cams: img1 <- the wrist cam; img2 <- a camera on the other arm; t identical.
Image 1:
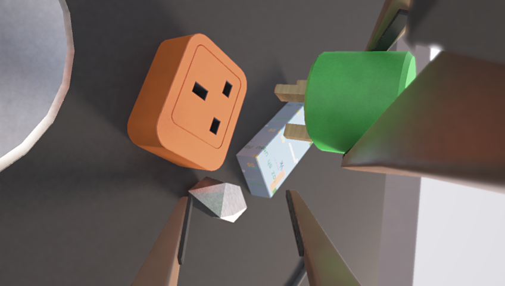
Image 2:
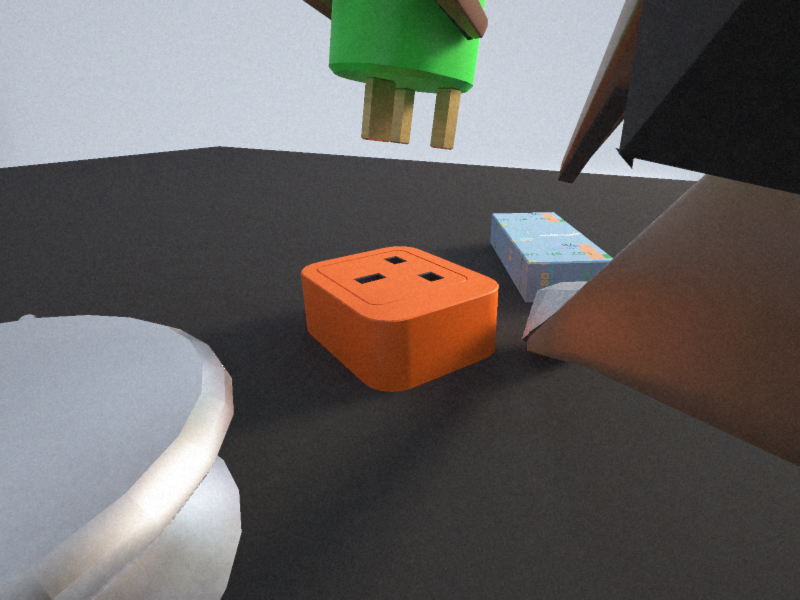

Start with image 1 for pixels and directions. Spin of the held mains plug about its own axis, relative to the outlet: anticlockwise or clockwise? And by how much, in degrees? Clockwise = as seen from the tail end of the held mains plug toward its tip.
anticlockwise, 3 degrees

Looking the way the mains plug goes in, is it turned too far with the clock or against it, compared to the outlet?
Against it

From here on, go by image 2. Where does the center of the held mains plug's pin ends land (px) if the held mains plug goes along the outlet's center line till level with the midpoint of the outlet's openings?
(399, 270)

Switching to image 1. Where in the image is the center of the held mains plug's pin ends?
(284, 100)

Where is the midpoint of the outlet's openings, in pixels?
(210, 98)

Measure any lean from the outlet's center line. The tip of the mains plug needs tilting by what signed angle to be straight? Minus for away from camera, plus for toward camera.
-8°

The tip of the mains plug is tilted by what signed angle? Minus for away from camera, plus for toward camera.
+8°

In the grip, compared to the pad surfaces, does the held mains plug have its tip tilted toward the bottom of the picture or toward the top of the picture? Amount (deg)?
up, 1 degree

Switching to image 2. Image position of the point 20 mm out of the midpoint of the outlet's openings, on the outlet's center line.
(386, 215)

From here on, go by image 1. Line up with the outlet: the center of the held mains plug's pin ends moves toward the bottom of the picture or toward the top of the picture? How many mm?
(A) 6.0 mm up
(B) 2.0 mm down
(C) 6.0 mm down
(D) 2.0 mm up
D

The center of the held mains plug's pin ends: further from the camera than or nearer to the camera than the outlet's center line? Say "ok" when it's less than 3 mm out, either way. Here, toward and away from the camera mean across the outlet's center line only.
further

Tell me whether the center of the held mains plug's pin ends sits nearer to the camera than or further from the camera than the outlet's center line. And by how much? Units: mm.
further, 3.8 mm

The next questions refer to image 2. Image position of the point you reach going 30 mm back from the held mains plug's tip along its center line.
(406, 36)

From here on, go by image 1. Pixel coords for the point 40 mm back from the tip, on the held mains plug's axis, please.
(378, 106)

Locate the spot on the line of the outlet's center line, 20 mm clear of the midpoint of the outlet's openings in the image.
(240, 97)

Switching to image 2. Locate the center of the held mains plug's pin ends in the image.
(395, 143)

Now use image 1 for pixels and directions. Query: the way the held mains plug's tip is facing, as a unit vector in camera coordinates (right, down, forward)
[-0.87, -0.12, 0.48]

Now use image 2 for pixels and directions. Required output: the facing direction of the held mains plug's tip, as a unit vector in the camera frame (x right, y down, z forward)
[-0.11, 0.94, 0.31]

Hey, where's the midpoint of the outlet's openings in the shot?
(389, 273)

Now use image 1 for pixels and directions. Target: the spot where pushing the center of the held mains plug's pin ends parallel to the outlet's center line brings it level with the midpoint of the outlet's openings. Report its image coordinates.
(215, 102)

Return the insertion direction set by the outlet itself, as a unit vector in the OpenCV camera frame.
[-0.79, -0.05, 0.61]

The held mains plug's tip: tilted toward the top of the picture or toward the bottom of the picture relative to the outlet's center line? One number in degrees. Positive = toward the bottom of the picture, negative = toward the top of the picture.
-5

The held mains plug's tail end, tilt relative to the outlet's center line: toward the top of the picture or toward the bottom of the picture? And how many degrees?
down, 5 degrees

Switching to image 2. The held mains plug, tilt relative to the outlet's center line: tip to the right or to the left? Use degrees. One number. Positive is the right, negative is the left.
-8

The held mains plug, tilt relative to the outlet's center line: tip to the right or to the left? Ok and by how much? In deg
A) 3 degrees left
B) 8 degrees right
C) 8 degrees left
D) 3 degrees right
C
